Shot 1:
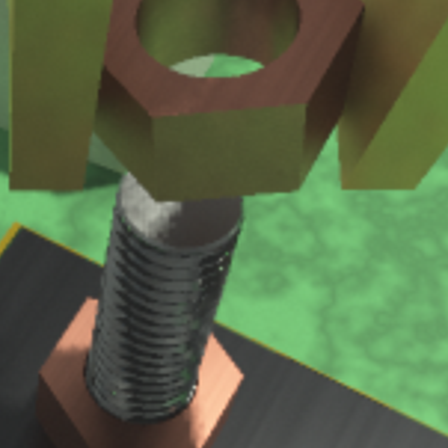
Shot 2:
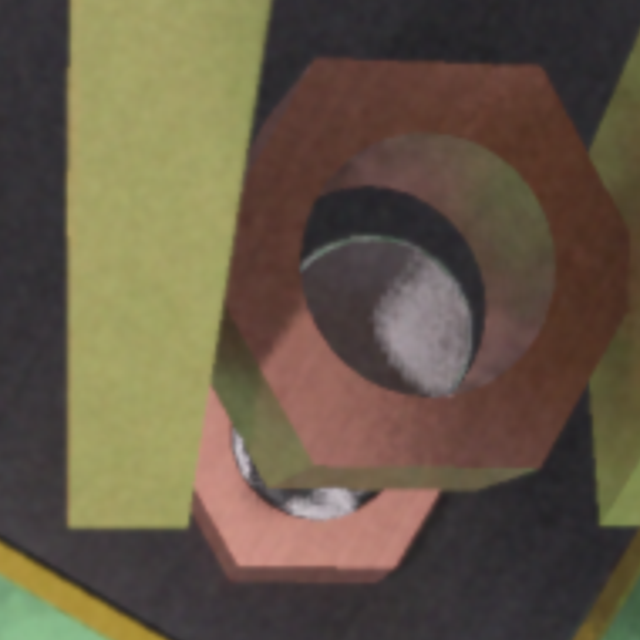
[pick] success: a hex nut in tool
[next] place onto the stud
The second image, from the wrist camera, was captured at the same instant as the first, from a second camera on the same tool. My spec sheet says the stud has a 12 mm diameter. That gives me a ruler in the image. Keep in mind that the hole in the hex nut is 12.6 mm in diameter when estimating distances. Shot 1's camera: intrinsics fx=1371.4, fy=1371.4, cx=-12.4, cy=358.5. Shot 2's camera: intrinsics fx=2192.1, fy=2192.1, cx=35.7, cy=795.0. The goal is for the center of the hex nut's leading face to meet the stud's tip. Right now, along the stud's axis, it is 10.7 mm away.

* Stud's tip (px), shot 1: (181,197)
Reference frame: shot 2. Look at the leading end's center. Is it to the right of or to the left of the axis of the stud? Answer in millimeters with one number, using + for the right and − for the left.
-1.4
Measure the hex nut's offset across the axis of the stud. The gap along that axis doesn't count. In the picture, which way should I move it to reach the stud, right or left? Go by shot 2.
right
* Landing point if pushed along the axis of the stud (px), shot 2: (347,350)
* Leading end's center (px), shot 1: (216,110)
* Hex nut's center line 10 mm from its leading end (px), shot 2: (427,266)
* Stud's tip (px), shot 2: (372,334)
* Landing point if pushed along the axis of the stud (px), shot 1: (196,189)
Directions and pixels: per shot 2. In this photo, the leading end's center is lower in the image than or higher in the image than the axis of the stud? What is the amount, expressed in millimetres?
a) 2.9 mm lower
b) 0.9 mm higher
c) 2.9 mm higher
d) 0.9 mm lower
d
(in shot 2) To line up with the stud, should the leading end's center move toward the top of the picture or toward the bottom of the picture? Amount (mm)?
Up, 0.9 mm
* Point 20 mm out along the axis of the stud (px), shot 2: (423,241)
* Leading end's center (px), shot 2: (370,306)
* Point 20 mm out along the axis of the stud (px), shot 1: (218,38)
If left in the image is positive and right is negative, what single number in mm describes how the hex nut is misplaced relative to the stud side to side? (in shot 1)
-1.1 mm
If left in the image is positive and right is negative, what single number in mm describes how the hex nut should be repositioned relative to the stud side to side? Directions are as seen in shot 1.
+1.1 mm
